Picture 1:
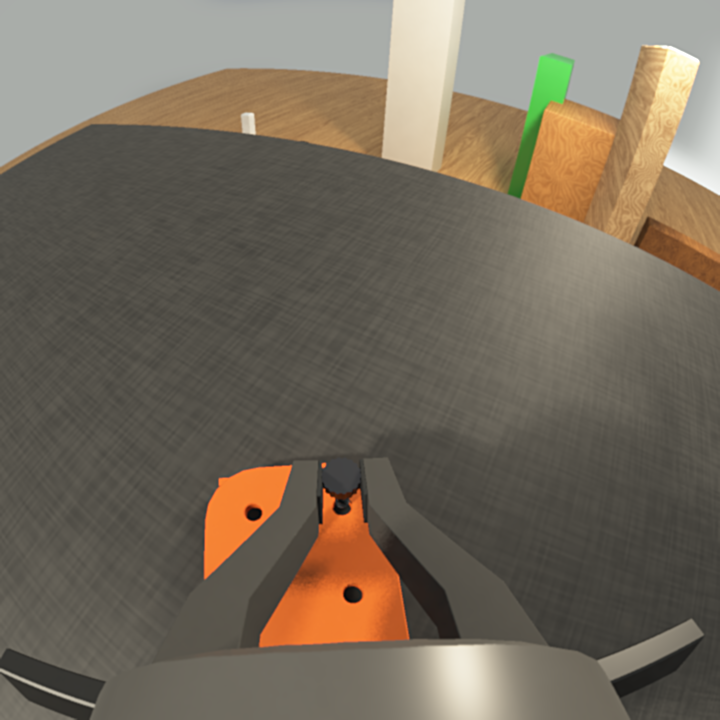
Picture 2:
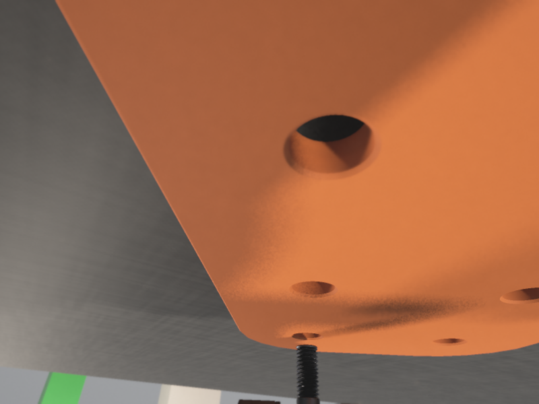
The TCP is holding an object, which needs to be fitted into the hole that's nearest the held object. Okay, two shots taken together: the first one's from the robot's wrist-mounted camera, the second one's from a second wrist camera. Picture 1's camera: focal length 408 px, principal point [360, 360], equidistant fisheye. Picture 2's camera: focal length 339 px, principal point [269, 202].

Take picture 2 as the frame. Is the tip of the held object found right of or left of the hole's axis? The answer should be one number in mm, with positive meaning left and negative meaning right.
+0.2

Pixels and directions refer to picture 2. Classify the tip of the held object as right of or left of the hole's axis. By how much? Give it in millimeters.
Left, 0.2 mm

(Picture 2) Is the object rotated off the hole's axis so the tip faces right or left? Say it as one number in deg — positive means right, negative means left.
-1

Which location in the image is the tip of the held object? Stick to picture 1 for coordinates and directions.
[342, 501]

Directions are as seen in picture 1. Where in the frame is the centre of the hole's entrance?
[342, 506]

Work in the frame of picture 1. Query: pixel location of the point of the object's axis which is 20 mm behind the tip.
[341, 478]

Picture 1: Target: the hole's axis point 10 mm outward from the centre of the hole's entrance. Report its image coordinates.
[342, 496]

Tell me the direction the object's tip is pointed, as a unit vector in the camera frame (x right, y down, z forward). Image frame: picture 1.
[-0.02, 0.64, 0.76]

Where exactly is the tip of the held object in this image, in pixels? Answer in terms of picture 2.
[306, 346]

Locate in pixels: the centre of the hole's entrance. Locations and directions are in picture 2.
[307, 336]

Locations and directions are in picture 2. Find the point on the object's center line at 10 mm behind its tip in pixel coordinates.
[308, 397]

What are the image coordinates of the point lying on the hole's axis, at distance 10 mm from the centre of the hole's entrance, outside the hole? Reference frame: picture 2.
[307, 386]

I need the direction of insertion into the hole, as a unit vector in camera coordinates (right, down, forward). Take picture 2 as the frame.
[0.05, -0.83, 0.55]

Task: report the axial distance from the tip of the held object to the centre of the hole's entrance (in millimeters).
1.9 mm

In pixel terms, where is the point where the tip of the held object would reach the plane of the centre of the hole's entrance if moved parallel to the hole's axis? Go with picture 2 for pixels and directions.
[306, 337]

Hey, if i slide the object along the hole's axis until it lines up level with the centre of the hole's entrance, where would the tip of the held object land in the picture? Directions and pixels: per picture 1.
[342, 503]
